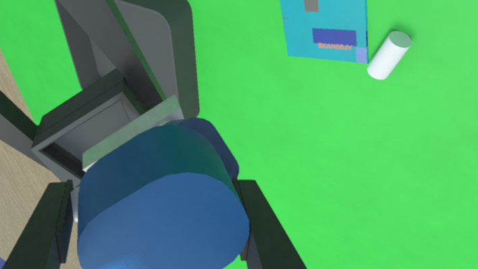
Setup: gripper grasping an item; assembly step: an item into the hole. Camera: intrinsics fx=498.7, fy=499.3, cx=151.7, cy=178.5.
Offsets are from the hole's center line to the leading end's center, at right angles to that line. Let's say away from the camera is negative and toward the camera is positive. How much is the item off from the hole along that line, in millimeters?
+16.3 mm
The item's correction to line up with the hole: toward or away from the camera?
Away
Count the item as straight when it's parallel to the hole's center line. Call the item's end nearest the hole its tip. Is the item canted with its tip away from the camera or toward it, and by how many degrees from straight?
Tip away from the camera, 4°
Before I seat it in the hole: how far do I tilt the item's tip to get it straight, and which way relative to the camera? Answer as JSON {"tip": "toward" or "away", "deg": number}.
{"tip": "toward", "deg": 4}
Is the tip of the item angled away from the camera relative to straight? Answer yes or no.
yes
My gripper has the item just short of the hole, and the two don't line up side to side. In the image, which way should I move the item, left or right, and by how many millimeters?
Left, 14.2 mm
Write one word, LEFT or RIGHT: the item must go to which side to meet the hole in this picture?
LEFT
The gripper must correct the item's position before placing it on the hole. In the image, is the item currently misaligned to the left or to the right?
To the right
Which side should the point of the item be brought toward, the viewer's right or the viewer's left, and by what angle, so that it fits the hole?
The viewer's right, 6°
